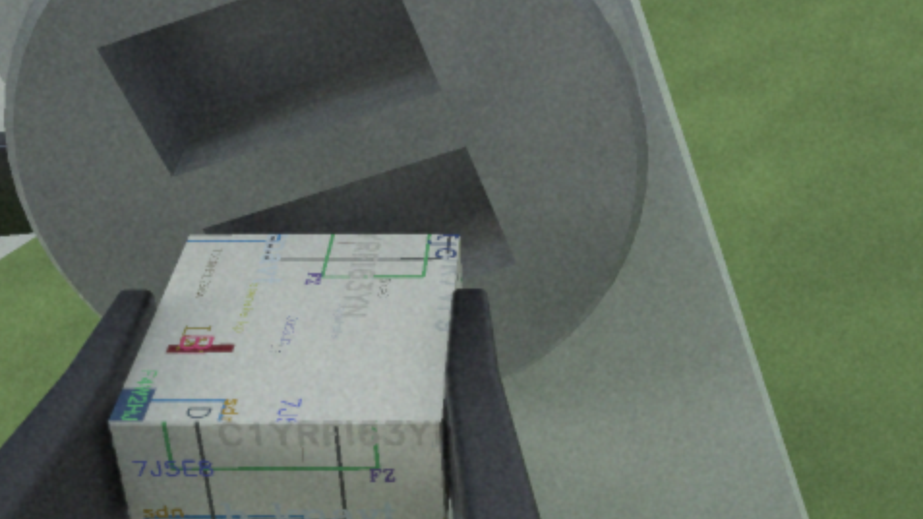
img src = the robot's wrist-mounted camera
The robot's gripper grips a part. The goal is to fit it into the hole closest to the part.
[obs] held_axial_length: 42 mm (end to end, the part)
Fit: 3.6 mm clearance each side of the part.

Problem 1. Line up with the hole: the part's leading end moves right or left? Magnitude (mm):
Right, 3.6 mm

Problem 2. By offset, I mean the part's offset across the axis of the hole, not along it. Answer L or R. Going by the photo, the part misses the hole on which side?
L

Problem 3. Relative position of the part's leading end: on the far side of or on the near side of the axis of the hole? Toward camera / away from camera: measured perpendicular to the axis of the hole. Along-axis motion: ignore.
Near side

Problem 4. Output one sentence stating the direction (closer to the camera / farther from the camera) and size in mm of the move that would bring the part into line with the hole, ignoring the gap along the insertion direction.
Move it 8.2 mm farther from the camera.

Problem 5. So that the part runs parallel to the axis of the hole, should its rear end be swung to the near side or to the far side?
Far side

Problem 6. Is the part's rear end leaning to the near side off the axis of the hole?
Yes

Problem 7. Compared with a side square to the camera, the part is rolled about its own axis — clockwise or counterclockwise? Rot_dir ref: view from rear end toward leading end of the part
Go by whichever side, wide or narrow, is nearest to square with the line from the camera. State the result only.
Counterclockwise

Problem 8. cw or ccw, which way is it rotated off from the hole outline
cw

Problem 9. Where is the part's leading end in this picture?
x=330, y=281

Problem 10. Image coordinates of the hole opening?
x=361, y=246

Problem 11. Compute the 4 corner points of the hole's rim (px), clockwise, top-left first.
x=202, y=228, x=466, y=146, x=517, y=264, x=266, y=337

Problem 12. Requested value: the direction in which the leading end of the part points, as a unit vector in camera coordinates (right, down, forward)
[-0.01, -0.52, 0.85]

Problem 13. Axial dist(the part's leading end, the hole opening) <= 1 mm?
No

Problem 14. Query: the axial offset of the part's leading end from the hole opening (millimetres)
22.3 mm

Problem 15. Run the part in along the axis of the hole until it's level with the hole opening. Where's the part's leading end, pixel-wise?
x=347, y=200
